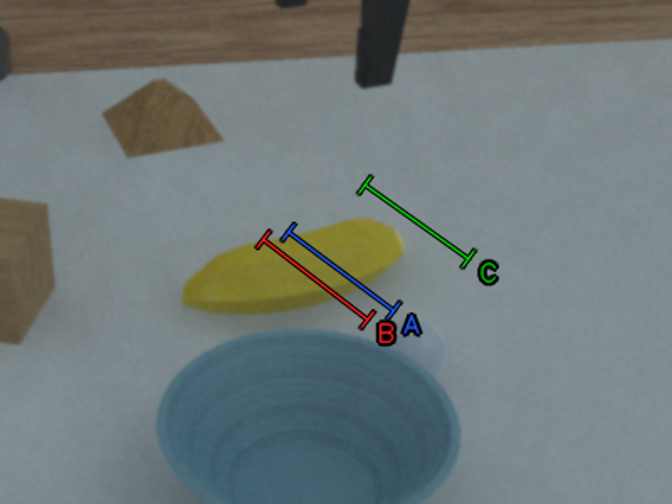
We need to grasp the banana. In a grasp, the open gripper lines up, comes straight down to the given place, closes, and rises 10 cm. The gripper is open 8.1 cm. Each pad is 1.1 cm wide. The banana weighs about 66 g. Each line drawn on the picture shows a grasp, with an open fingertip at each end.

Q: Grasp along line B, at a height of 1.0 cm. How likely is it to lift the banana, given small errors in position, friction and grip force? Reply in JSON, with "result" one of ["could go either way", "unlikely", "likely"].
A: {"result": "likely"}
